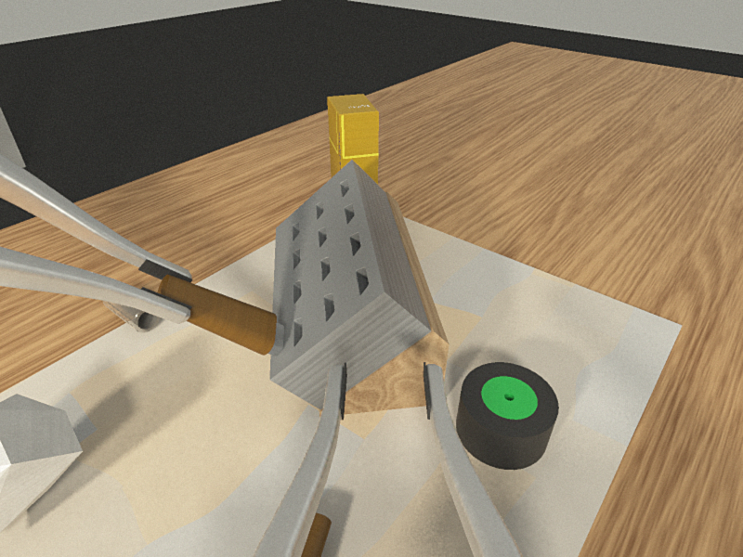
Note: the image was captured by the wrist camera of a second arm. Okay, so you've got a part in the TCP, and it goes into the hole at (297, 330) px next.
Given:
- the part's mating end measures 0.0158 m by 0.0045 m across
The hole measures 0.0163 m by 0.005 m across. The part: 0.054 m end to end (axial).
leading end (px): [280, 338]
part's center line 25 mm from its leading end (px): [230, 318]
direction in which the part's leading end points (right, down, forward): [0.69, 0.40, 0.60]
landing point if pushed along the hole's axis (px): [283, 340]
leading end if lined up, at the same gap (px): [295, 328]

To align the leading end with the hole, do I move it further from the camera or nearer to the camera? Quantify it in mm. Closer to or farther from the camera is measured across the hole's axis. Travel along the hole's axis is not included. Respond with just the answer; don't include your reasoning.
5.6 mm nearer

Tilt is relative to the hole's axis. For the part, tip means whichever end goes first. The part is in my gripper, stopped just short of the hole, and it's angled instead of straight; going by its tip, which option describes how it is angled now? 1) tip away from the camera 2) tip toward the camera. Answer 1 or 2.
1

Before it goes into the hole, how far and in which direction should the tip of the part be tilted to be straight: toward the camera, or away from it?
4° toward the camera

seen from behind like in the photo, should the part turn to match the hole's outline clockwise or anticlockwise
anticlockwise

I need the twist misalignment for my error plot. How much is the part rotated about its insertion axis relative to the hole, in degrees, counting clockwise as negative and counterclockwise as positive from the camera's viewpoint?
-15°
